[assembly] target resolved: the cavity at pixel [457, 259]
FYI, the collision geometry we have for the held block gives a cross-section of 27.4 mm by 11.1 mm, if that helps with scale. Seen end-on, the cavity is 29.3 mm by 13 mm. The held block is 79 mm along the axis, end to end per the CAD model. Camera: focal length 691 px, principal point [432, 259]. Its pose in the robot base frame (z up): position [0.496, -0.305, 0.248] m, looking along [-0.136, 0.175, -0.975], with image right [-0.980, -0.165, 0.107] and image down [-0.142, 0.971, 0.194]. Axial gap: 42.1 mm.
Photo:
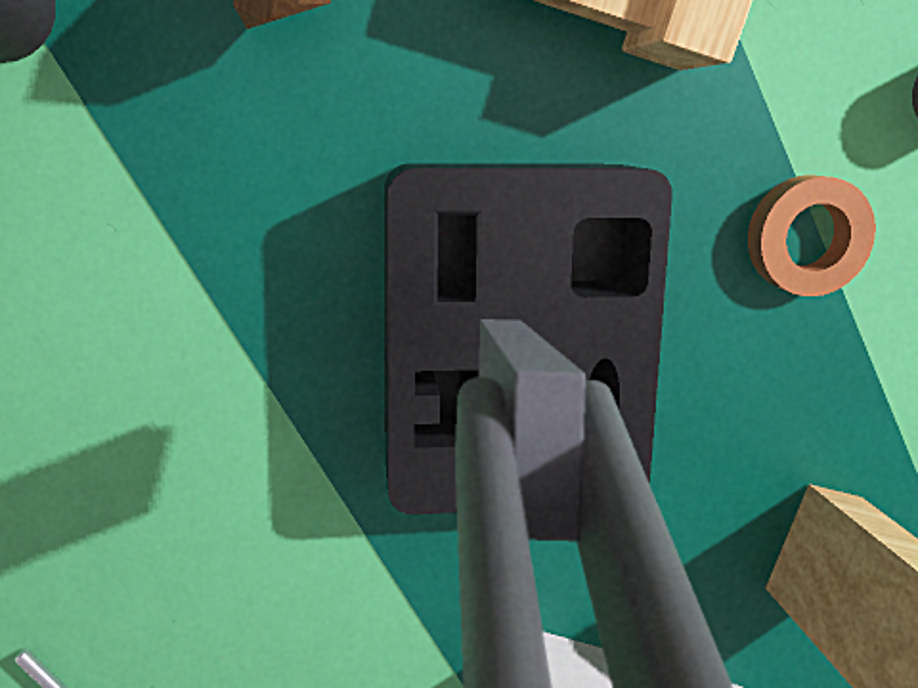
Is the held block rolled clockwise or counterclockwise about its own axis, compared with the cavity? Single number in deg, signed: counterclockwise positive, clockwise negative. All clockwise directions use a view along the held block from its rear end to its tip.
-2
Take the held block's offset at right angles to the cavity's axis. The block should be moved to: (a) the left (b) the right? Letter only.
a
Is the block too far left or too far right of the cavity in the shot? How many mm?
Right, 6 mm
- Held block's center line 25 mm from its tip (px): [509, 387]
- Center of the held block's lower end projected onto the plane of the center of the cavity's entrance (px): [473, 325]
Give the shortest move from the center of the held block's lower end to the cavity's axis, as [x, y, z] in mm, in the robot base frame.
[9.3, -21.4, 0.0]
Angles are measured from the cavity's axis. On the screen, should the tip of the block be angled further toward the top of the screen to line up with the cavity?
Yes
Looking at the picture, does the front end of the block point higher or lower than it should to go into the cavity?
lower
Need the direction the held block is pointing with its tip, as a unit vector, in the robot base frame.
[-0.13, 0.16, -0.98]
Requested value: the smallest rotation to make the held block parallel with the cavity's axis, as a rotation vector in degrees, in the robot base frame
[-9, -7, 0]
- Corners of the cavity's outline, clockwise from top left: [438, 215], [478, 215], [476, 302], [437, 303]
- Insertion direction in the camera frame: [-0.11, -0.19, 0.98]
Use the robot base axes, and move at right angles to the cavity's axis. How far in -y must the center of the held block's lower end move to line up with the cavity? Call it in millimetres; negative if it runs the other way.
21
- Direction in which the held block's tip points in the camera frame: [0.00, -0.02, 1.00]
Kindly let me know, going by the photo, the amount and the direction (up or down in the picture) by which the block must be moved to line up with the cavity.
Up, 23 mm
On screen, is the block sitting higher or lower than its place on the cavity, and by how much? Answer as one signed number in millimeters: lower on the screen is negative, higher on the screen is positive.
-23 mm
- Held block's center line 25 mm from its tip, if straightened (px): [519, 405]
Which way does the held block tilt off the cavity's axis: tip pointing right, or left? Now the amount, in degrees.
Right, 6°
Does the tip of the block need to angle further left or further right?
Further left
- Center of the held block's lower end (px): [498, 369]
